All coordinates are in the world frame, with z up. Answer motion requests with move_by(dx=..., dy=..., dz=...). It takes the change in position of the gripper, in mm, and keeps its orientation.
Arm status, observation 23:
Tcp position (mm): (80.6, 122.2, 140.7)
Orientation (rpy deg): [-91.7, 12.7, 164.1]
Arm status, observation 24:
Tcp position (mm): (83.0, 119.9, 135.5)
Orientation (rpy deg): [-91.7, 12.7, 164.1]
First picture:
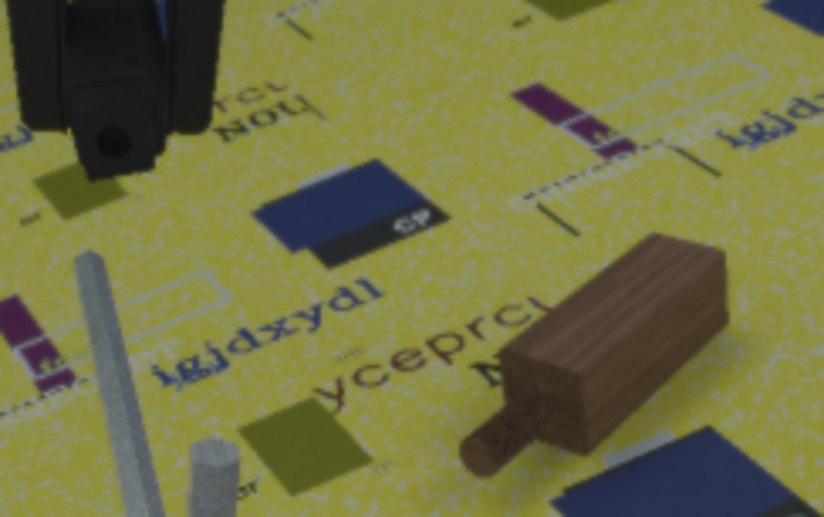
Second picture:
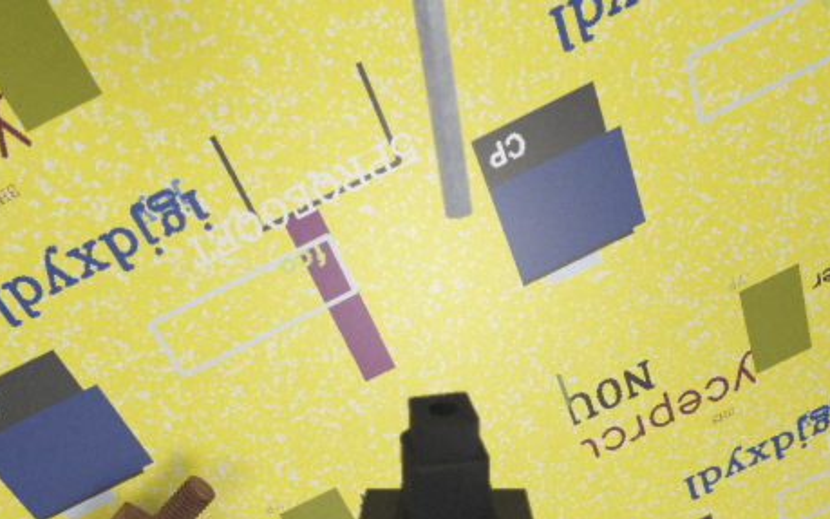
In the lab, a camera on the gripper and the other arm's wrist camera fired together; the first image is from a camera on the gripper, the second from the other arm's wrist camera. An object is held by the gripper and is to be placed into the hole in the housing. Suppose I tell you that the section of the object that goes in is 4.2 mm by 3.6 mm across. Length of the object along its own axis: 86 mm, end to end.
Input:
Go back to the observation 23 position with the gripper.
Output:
move_by(dx=-2.4, dy=2.3, dz=5.2)
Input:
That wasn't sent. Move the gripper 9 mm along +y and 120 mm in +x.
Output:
move_by(dx=120.0, dy=9.0, dz=0.0)
